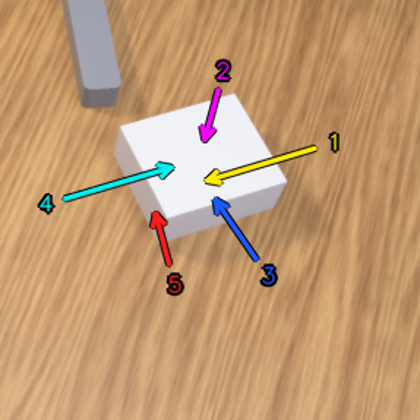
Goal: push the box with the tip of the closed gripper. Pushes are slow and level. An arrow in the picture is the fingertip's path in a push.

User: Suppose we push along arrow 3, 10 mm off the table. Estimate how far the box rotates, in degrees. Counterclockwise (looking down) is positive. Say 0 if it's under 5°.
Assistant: 0

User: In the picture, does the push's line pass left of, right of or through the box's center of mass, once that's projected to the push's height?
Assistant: Through it

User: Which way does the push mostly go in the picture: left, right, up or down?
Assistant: up

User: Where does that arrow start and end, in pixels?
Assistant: From (256, 259) to (215, 200)
